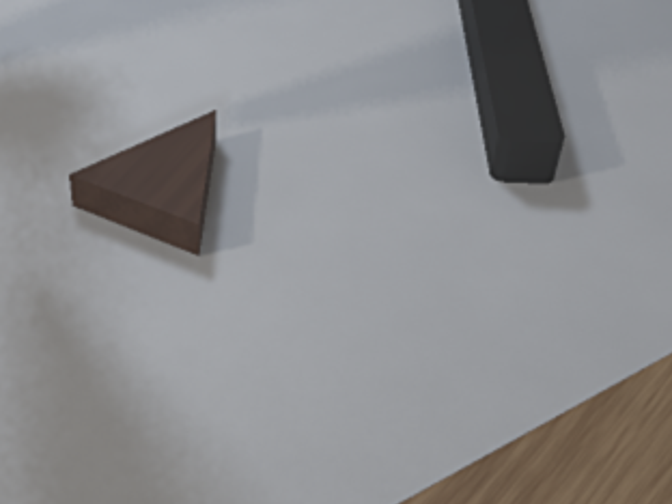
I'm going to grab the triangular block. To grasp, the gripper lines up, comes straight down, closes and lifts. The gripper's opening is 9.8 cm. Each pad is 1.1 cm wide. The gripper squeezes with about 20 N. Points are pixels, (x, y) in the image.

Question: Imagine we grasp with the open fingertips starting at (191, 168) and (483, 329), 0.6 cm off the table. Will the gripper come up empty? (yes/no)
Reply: yes
